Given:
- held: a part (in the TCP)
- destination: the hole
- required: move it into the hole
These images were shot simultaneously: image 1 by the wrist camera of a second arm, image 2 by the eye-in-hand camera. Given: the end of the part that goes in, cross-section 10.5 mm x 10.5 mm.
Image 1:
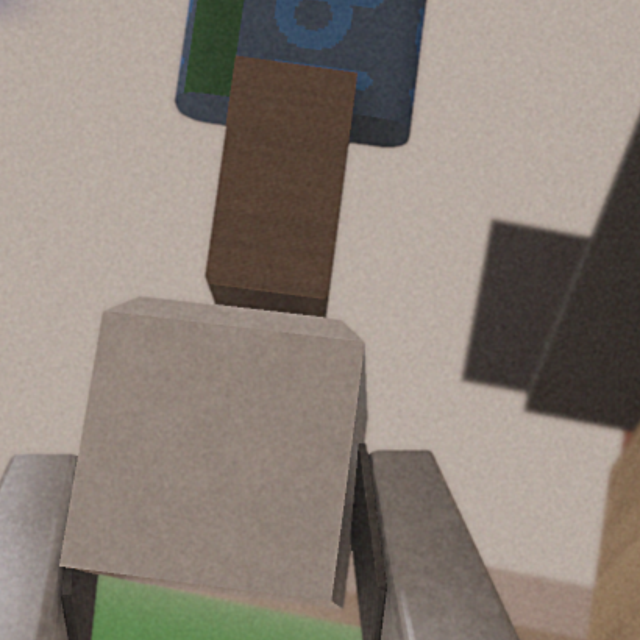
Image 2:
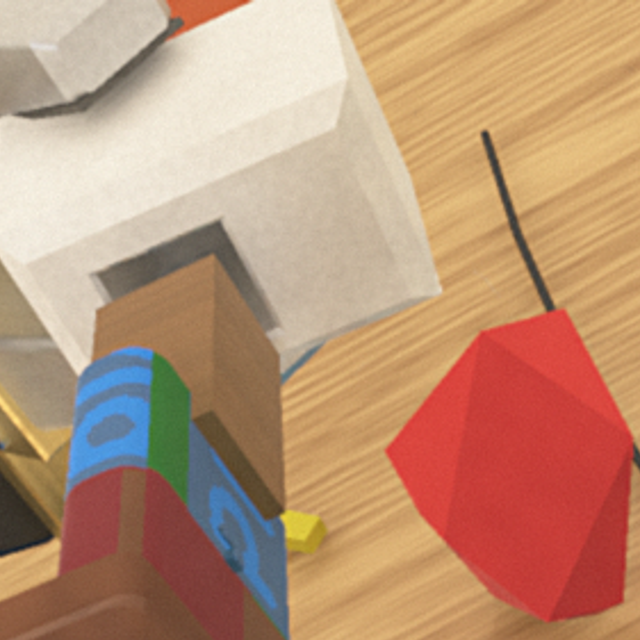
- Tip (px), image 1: x=268, y=304
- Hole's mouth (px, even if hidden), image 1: x=262, y=340
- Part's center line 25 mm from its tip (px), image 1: x=304, y=36
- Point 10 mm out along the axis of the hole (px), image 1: x=277, y=232
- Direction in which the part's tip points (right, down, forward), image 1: [-0.12, 0.99, -0.10]
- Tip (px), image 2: x=189, y=328
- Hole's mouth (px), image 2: x=189, y=304
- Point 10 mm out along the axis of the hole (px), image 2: x=194, y=376
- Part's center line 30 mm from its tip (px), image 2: x=183, y=588
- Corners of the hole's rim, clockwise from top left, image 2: x=95, y=277, x=220, y=223, x=278, y=331, x=160, y=380
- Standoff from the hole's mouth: 3 mm
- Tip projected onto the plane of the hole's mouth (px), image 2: x=188, y=306
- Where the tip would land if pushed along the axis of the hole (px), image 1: x=262, y=340

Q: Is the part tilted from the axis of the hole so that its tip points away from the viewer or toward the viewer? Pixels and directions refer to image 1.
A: Away

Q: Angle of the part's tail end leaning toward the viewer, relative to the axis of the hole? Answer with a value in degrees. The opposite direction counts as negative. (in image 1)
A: +3.4

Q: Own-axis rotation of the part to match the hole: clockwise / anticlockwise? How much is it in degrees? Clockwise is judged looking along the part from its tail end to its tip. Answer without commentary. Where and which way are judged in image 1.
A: Clockwise, 4.0 deg

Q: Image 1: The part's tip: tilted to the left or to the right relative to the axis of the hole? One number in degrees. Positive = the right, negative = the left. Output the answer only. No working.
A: +0.5

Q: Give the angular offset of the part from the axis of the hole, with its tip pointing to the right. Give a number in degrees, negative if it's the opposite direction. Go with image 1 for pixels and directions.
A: +0.5
